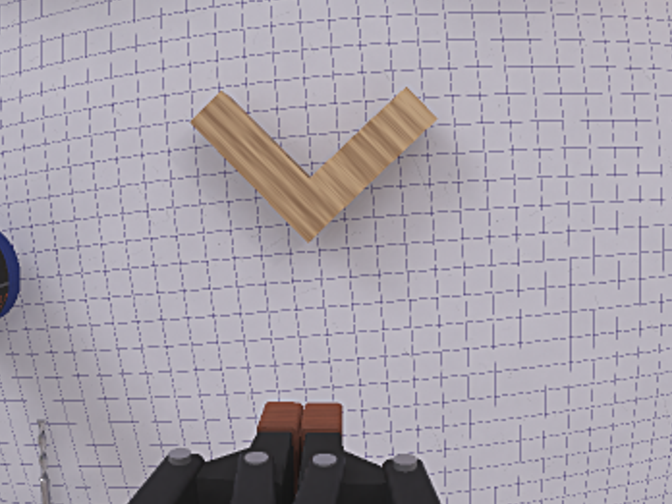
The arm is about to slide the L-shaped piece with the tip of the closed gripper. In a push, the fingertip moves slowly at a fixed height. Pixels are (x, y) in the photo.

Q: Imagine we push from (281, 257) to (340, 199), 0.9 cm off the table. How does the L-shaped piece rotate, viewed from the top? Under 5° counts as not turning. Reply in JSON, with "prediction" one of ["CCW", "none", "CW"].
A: {"prediction": "CCW"}
